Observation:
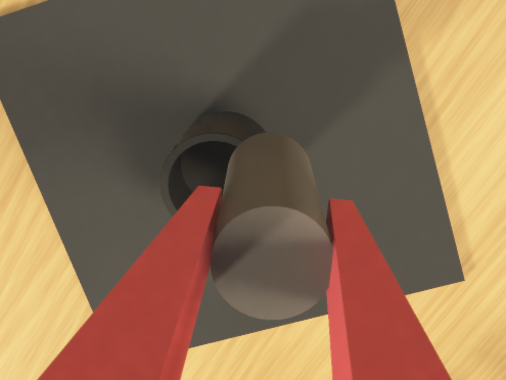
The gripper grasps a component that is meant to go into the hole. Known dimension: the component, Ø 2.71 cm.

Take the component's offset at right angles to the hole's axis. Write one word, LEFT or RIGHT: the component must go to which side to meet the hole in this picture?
LEFT
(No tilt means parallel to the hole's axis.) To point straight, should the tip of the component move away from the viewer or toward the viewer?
toward
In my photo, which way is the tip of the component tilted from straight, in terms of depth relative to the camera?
Away from the camera
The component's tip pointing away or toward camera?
away
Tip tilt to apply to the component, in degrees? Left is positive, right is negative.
-3°
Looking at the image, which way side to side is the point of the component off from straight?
Left
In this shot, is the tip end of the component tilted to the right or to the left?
It's tilted to the left.
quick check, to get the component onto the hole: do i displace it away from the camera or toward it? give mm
away from the camera, 11 mm
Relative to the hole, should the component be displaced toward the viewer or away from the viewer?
Away from the viewer
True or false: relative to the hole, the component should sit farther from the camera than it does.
True
